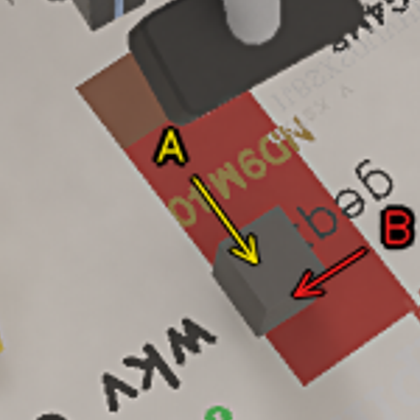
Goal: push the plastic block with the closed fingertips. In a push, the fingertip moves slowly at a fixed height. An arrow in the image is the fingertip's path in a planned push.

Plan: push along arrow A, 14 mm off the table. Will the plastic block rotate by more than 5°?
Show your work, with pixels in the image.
The push goes from (194, 178) to (255, 261).
In the image, it goes mostly down.
The center of mass is at (267, 272). Projected to the push's height, it's at (266, 276).
The push's line passes through the center of mass.
Pushing down, through the center of mass, slides it with almost no turn.
Answer: No.
